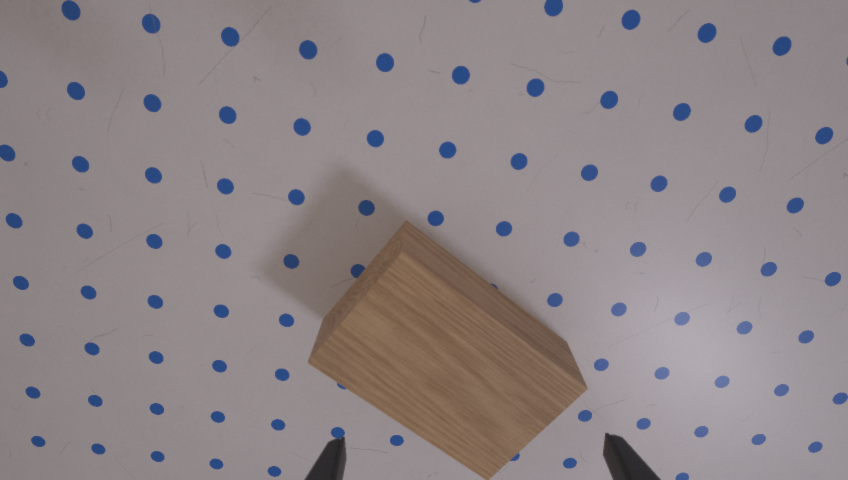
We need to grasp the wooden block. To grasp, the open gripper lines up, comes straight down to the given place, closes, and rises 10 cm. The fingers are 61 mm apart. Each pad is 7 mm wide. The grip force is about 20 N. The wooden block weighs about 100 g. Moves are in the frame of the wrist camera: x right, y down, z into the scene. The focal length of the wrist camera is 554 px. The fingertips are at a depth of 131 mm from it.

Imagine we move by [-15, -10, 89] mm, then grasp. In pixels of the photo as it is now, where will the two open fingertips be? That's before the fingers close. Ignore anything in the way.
[340, 338] and [494, 335]

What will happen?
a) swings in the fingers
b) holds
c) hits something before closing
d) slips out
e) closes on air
c

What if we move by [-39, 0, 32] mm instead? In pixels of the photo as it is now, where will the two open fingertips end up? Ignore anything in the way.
[228, 406] and [434, 403]

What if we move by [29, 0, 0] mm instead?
[467, 447] and [726, 443]

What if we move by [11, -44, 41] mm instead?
[400, 258] and [597, 254]

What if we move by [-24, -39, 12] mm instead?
[260, 279] and [496, 275]
